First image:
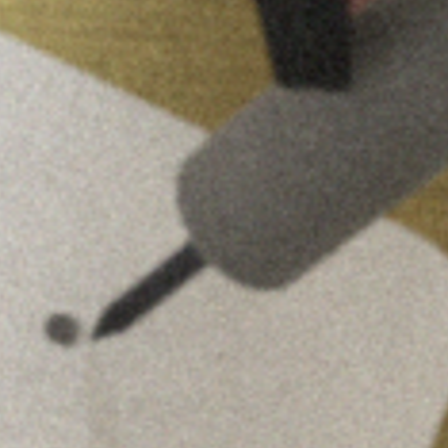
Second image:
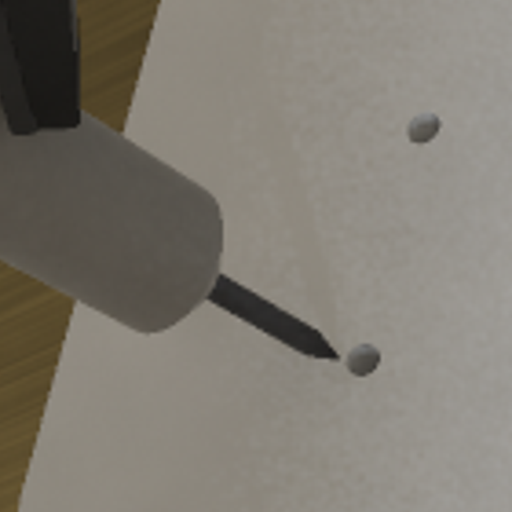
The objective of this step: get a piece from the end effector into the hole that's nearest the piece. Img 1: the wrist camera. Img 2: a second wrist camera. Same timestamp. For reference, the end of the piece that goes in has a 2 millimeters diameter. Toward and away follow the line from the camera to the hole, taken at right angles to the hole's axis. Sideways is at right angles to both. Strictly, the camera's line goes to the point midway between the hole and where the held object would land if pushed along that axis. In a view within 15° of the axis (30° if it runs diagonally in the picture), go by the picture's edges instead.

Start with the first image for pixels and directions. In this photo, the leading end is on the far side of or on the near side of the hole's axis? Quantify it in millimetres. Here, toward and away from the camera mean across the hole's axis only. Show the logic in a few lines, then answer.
The first image: leading end at (91, 338), hole at (63, 329)
The second image: leading end at (338, 358), hole at (363, 359)
Let g be the gap along the axis, d the offset away from the first image's camera, and s the offset to the right in the first image
s ≈ 1.8 mm
In the first image it looks 0.1 mm out along the axis: 0.58 g + 0.82 d - 0.01 s = 0.1
In the second image it looks 1.1 mm out along the axis: 0.54 g - 0.67 d + 0.52 s = 1.1
Solving: g = 0.3 mm, d = 0.0 mm
=> 0.0 mm
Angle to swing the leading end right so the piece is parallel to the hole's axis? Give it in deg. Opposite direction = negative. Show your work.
Leading end at (91, 338)
30 mm back along its center line: (374, 114)
If it were straight, that would be at (195, 40)
The difference has a component of 194.9 px right
At about 18.1 px/mm, that's 194.9 / 18.1 = 10.8 mm
Its rear end leans asin(10.8 / 30) = 21° that way, so its leading end points left
=> 21
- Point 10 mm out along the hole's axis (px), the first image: (93, 240)
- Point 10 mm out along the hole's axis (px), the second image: (317, 290)
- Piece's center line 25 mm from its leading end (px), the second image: (75, 205)
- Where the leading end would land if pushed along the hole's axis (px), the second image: (339, 359)
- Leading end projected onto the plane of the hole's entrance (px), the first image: (90, 340)
